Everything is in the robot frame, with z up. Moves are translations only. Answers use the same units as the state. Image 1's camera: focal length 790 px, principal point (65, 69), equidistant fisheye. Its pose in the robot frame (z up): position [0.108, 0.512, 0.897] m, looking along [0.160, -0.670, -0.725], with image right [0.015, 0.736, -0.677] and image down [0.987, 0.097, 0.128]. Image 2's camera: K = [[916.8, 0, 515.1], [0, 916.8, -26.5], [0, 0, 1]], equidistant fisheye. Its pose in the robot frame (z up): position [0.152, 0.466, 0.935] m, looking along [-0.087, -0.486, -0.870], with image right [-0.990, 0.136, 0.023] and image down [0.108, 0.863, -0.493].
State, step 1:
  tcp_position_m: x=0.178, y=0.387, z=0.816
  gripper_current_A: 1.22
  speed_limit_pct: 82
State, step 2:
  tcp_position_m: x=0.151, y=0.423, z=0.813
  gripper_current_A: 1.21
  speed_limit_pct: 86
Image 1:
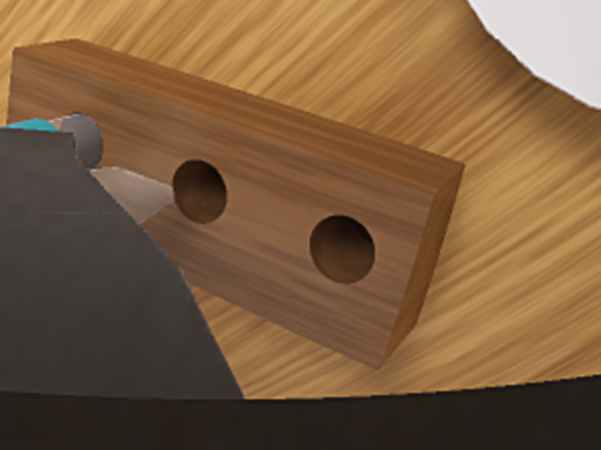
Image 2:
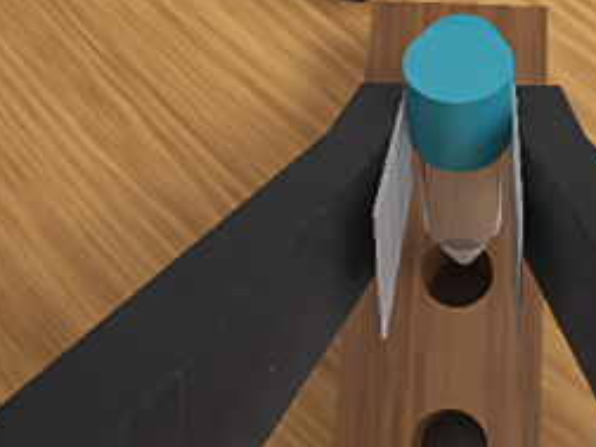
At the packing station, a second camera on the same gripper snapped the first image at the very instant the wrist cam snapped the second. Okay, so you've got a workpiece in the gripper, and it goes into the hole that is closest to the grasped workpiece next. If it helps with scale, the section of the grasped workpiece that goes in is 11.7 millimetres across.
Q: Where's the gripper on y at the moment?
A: 0.423

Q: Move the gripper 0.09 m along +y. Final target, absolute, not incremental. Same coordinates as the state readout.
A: x=0.151, y=0.513, z=0.813

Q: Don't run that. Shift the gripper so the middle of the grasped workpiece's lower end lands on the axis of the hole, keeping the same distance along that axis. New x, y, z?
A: x=0.153, y=0.424, z=0.813

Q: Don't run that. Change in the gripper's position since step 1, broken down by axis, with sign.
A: x=-0.027, y=0.036, z=-0.003
